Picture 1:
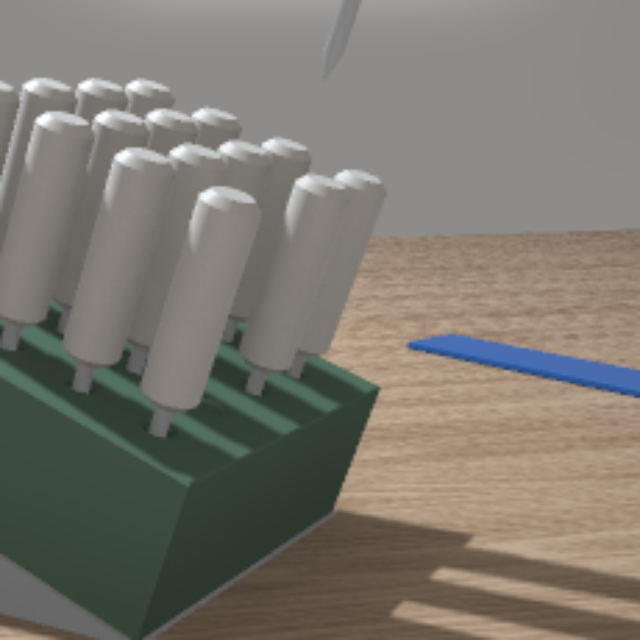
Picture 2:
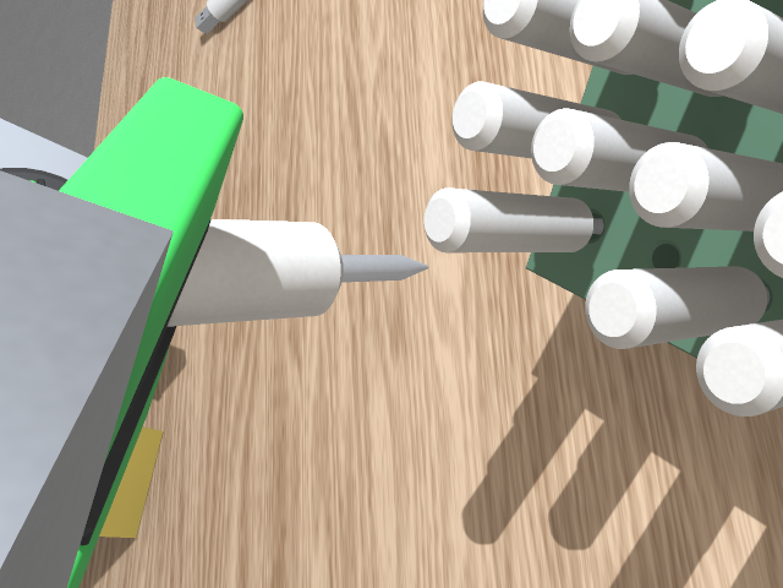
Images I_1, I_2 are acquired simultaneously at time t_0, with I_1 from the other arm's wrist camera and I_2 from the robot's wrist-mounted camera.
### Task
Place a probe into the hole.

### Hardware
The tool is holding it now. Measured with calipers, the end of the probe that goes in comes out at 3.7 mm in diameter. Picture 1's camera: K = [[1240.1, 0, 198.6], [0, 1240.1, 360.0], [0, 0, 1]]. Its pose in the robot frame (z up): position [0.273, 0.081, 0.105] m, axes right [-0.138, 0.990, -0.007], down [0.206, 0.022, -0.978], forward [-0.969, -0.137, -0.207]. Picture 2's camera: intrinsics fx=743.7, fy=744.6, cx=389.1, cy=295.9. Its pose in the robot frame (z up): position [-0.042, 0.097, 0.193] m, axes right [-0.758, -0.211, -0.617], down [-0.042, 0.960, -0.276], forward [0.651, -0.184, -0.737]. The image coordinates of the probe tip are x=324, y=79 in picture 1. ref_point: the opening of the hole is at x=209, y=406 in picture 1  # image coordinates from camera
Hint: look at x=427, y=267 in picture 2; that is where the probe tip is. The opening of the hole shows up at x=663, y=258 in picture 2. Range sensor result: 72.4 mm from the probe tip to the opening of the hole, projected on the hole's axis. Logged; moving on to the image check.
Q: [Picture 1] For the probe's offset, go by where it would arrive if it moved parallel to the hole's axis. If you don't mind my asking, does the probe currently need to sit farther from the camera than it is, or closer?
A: closer
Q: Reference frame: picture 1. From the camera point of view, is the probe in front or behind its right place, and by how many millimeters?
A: Behind, 1.0 mm
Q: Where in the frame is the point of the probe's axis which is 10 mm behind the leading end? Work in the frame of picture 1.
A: x=341, y=28
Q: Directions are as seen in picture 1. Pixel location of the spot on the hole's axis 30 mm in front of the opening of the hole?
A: x=252, y=278
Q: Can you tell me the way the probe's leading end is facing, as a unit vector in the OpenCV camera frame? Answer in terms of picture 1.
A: [-0.29, 0.88, 0.37]
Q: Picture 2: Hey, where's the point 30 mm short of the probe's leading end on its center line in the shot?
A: x=253, y=270
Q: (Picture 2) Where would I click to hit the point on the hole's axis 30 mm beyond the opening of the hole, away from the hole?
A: x=583, y=259
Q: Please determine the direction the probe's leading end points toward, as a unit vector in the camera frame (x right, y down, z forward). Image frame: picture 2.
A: [0.75, -0.04, 0.66]
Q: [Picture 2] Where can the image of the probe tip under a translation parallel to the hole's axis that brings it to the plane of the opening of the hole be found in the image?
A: x=667, y=262
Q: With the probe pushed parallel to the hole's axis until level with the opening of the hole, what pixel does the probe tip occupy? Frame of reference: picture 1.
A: x=214, y=406
